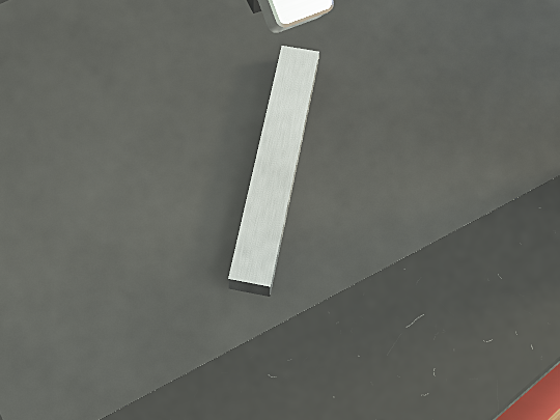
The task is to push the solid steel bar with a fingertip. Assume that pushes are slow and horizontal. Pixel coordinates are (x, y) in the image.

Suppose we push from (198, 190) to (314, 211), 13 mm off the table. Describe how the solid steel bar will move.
It slides, and turns counterclockwise by about 30° (seen from above).
